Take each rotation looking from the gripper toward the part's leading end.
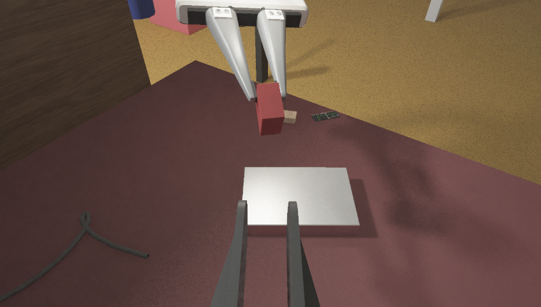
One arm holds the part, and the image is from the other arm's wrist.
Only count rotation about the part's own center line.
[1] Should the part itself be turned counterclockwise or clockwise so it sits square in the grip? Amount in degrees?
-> 7 degrees counterclockwise
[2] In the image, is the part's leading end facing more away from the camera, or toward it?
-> Toward
